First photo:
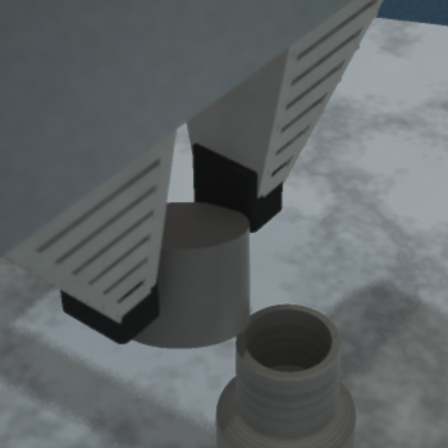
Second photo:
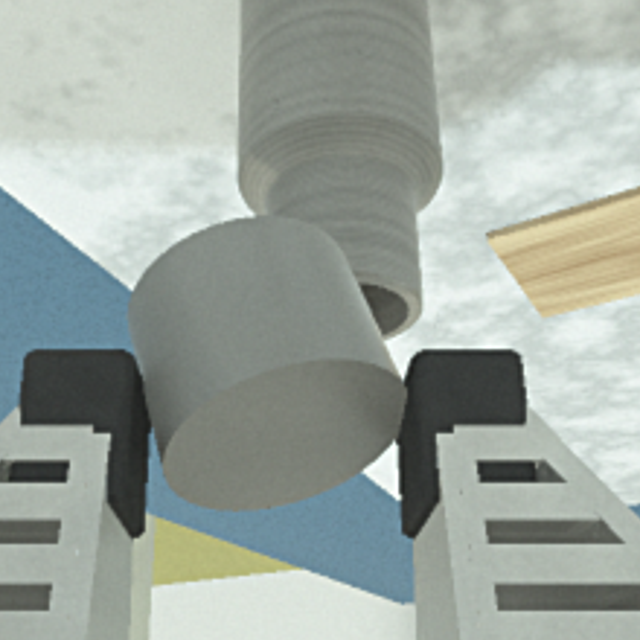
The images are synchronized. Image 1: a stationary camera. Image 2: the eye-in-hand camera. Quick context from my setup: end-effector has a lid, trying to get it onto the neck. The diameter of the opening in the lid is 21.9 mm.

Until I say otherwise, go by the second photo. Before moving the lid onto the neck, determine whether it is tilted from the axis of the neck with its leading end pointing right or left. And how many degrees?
left, 16.3°

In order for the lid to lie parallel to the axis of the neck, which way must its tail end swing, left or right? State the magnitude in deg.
left, 16.3°

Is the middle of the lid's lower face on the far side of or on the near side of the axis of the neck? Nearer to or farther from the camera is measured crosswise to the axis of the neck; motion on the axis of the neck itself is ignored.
near side

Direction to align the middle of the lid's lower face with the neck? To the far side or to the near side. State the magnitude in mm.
far side, 16 mm

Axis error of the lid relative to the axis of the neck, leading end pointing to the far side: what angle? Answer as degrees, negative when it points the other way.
12.7

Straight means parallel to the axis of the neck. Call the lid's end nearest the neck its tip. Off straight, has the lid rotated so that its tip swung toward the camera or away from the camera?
Away from the camera
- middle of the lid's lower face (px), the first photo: [183, 320]
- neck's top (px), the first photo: [288, 339]
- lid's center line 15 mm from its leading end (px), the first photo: [181, 246]
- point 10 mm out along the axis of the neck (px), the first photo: [290, 302]
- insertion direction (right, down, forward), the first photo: [-0.03, 0.77, 0.64]
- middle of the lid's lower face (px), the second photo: [239, 301]
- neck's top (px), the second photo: [344, 315]
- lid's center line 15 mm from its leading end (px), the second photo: [277, 408]
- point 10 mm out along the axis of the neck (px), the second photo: [346, 385]
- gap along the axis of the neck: 6 mm
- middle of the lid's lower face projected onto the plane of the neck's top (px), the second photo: [240, 252]
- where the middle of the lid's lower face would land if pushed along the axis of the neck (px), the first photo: [184, 344]

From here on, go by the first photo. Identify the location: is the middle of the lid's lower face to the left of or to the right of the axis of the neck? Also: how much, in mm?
left, 20 mm

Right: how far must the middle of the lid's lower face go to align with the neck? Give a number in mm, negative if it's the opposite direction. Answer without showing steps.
20

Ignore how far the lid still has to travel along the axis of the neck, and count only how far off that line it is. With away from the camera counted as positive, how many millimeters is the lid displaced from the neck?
-1 mm

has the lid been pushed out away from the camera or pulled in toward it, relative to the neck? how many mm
pulled in toward the camera, 1 mm
